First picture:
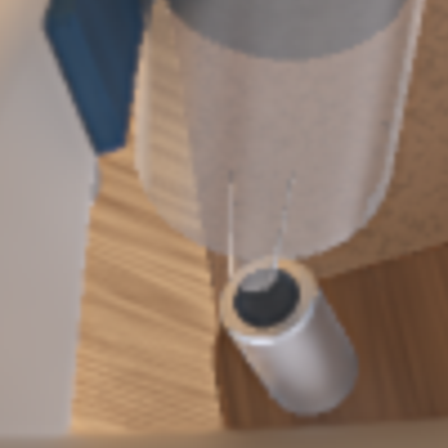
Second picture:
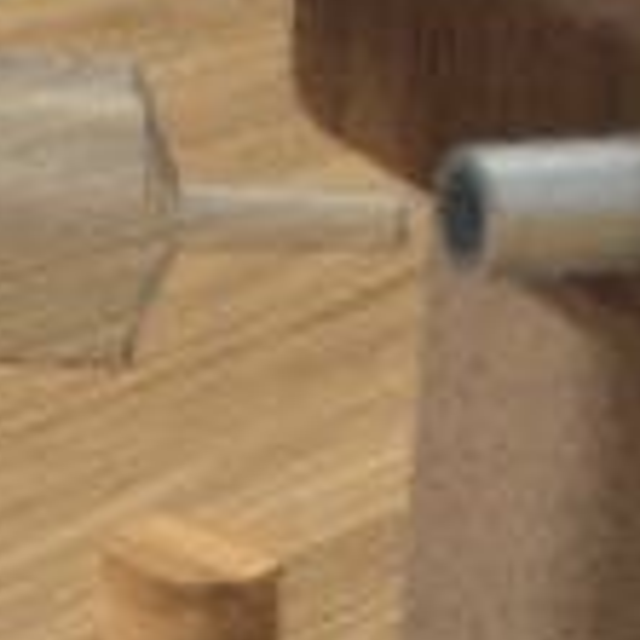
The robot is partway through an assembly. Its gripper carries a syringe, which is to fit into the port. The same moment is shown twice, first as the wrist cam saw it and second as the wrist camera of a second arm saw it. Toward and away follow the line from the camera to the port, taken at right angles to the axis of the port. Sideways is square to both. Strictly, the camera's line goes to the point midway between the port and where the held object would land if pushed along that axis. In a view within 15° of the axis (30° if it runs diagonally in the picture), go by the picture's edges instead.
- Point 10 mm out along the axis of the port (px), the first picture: (234, 244)
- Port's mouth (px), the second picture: (461, 215)
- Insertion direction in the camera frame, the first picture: [0.28, 0.66, 0.70]
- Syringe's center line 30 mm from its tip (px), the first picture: (273, 59)
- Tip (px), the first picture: (252, 272)
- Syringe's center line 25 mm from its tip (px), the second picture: (25, 210)
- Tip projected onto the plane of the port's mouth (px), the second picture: (461, 220)

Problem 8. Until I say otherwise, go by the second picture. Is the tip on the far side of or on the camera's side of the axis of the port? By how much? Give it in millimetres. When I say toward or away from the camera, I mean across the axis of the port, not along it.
Far side, 0.1 mm
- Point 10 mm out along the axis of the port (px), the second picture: (326, 224)

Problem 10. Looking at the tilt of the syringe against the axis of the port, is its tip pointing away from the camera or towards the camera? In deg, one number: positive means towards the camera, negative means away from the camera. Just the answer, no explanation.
18.8
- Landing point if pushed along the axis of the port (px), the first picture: (266, 294)

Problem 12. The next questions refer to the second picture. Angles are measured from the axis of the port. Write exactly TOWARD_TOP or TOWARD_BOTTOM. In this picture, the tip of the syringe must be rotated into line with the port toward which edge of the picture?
TOWARD_TOP
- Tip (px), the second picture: (403, 224)
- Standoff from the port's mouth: 4.4 mm
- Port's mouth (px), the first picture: (266, 297)

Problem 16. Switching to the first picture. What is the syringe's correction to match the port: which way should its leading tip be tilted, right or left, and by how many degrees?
Right, 18.7 degrees

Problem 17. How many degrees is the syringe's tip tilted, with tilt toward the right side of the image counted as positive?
-18.7°
